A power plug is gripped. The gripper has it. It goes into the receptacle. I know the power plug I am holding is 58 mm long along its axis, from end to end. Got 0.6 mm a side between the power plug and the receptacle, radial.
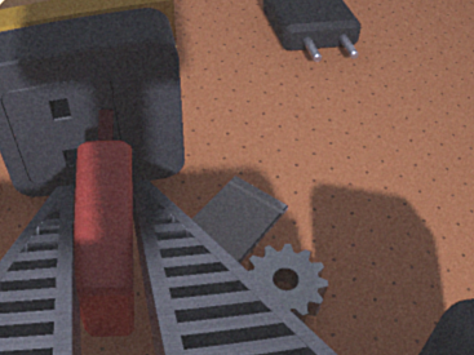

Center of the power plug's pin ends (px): (107, 136)
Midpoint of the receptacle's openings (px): (66, 134)
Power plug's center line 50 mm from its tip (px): (106, 288)
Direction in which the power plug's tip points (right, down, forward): [-0.03, -0.89, 0.46]
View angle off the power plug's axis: 55°
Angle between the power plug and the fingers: 32°
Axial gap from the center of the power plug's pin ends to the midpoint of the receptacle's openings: 7.7 mm
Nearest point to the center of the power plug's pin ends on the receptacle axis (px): (66, 151)
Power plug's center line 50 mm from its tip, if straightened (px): (121, 271)
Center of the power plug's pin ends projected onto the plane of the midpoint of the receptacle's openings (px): (106, 120)
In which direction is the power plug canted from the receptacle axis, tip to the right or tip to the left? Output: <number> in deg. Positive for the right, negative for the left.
4
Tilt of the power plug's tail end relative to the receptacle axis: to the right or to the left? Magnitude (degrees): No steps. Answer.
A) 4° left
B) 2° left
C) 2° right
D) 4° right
A
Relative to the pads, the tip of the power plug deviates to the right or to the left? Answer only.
Right
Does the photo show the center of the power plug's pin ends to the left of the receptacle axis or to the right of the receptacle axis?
Right
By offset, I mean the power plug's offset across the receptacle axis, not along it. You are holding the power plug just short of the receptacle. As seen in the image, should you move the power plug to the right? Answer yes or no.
No
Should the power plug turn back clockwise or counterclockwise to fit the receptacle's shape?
counterclockwise
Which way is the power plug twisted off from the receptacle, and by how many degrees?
Clockwise, 5°
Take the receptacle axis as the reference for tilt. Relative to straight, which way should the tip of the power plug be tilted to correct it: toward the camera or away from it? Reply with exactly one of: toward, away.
away
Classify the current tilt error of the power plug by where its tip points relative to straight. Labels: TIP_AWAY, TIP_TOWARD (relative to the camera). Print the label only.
TIP_TOWARD
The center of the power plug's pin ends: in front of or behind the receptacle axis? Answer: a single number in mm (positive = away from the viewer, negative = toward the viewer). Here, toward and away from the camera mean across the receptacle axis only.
-5.5
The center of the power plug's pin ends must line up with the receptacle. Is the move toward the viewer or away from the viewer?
Away
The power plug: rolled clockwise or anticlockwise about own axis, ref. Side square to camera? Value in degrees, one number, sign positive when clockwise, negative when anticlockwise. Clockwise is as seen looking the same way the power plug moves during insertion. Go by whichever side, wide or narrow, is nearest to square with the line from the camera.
-3
